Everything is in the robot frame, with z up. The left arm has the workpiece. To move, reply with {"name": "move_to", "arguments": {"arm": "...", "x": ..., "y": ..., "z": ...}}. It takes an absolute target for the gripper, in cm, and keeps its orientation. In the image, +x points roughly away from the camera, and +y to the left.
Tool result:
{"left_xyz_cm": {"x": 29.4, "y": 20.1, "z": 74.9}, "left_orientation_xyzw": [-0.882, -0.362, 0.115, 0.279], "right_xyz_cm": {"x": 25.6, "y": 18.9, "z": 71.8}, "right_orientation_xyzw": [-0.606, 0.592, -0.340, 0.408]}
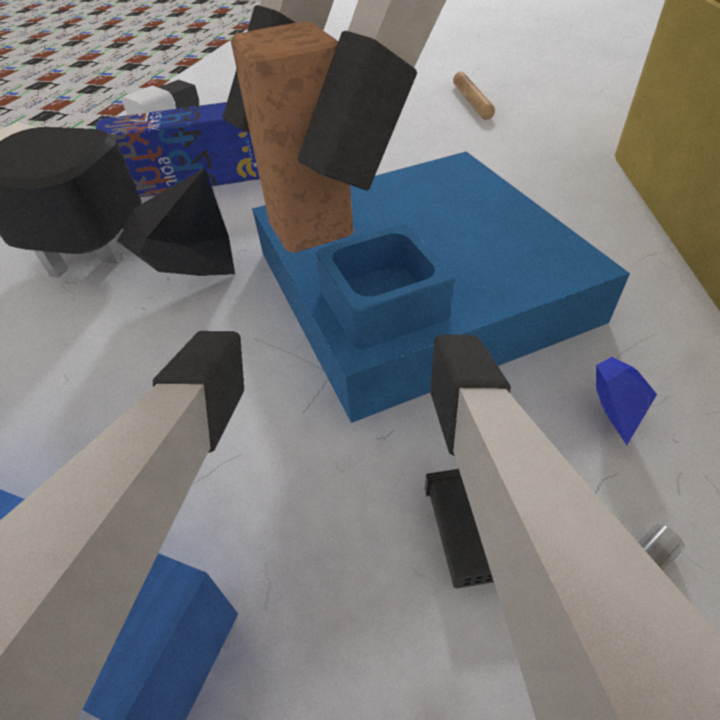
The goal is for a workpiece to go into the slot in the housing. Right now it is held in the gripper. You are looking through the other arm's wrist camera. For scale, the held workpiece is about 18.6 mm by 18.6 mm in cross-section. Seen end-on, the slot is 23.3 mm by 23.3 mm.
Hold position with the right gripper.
{"name": "move_to", "arguments": {"arm": "right", "x": 25.6, "y": 18.9, "z": 71.8}}
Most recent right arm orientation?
[-0.606, 0.592, -0.340, 0.408]
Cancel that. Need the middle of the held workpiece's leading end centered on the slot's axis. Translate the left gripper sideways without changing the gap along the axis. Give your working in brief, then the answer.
Now at {"x": 29.4, "y": 20.1, "z": 74.9}
Move by {"x": -0.3, "y": -1.9, "z": 0.0}
x: 29.4 - 0.3 = 29.1
y: 20.1 - 1.9 = 18.2
z: 74.9 + 0.0 = 74.9
Answer: {"name": "move_to", "arguments": {"arm": "left", "x": 29.1, "y": 18.2, "z": 74.9}}
